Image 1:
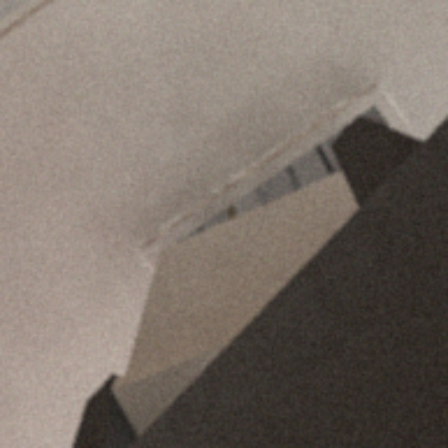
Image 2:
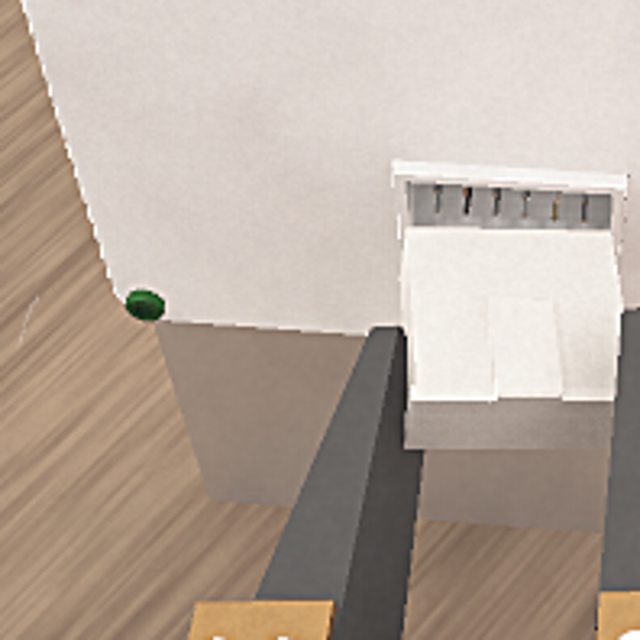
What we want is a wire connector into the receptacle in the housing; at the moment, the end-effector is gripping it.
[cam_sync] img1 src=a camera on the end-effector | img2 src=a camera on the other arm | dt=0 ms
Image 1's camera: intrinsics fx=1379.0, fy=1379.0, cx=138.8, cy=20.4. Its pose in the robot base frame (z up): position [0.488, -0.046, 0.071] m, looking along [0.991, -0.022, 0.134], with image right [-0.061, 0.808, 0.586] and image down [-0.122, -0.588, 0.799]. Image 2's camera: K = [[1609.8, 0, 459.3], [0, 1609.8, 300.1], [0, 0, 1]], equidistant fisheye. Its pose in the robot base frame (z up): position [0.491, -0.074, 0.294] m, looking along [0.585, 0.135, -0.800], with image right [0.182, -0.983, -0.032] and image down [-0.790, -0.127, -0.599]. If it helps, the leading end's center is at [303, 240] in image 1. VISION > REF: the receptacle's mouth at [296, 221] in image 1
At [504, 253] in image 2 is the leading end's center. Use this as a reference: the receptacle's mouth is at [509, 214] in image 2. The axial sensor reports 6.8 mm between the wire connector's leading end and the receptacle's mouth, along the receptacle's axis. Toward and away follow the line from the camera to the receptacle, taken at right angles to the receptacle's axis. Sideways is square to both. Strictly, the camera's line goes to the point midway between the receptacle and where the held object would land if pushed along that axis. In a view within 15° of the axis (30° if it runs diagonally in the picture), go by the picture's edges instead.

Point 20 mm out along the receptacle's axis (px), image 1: [320, 286]
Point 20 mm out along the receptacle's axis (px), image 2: [495, 329]
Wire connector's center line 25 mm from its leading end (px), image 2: [520, 402]
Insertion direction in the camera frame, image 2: [0.11, -0.80, 0.59]
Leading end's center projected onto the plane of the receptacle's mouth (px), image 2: [508, 215]
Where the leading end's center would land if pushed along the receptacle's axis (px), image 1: [295, 220]
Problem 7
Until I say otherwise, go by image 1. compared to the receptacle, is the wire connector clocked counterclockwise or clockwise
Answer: clockwise
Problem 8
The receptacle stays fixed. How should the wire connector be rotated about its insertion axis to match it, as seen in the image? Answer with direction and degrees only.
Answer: counterclockwise 8 degrees
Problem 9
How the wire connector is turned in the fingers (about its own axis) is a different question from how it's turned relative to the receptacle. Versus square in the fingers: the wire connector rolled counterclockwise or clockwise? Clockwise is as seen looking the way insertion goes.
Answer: Clockwise
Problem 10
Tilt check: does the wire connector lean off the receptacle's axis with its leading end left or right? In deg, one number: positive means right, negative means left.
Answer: 10
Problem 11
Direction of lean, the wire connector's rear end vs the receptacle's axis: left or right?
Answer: Left
